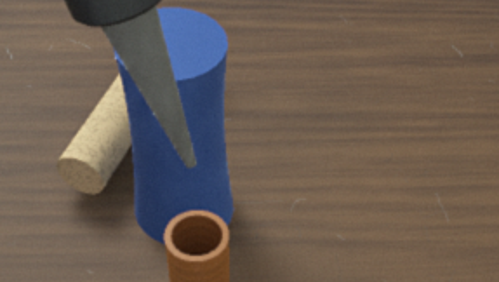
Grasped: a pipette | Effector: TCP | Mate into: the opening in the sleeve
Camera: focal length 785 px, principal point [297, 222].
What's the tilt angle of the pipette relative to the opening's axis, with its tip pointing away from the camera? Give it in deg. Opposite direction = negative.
-12

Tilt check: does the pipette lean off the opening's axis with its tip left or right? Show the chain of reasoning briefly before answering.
Tip at [191, 164]
30 mm back along its center line: [140, 43]
If it were straight, that would be at [184, 55]
The difference has a component of 43.6 px left
At about 5.38 px/mm, that's 43.6 / 5.38 = 8.1 mm
Its top leans asin(8.1 / 30) = 16° that way, so its tip points right
Answer: right

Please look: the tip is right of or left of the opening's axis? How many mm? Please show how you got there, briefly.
Tip at [191, 164], opening at [196, 235]
Gap along the axis ≈ 25.3 mm
Pushed straight in, it lands at [196, 235]
Its miss has a component of 0.6 px left
Scale that way ≈ 4.19 px/mm
Offset = 0.6 / 4.19 = 0.1 mm
Answer: left, 0.1 mm
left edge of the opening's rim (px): [170, 237]
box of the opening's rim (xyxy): [170, 215, 222, 256]
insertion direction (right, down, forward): [-0.06, 0.62, 0.78]
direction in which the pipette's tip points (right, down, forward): [0.24, 0.72, 0.65]
